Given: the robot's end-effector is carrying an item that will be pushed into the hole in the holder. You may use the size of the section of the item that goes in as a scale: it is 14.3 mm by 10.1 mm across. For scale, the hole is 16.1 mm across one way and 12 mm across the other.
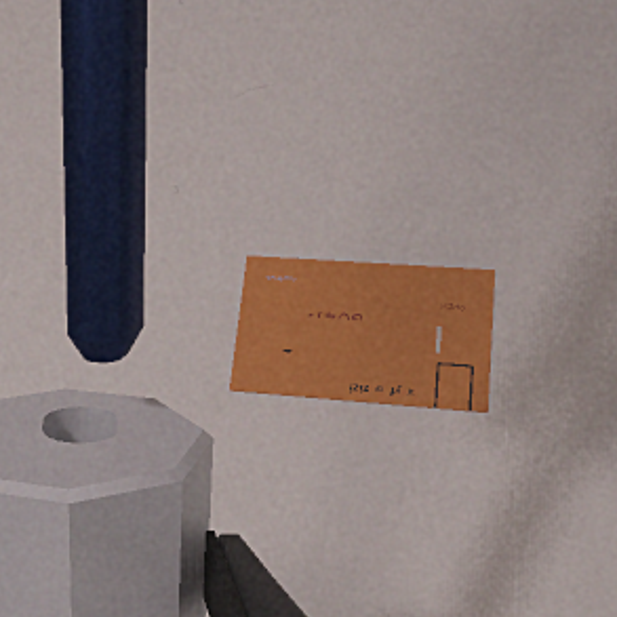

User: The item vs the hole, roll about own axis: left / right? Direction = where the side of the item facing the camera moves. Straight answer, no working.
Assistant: left

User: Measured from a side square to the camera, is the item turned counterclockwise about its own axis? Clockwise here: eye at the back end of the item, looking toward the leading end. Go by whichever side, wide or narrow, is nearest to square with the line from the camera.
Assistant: no

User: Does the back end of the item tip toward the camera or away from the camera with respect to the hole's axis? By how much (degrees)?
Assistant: 0 deg

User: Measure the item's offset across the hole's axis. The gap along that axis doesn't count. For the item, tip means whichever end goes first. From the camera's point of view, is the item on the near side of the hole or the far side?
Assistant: The far side.

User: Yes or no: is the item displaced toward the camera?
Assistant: No

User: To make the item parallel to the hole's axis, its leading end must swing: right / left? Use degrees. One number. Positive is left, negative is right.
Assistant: 0
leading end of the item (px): (106, 354)
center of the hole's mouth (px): (80, 424)
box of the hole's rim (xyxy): [42, 406, 119, 442]
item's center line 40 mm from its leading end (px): (104, 73)
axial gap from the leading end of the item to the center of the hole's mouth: 10.8 mm
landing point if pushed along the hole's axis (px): (106, 420)
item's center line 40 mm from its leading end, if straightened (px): (104, 73)
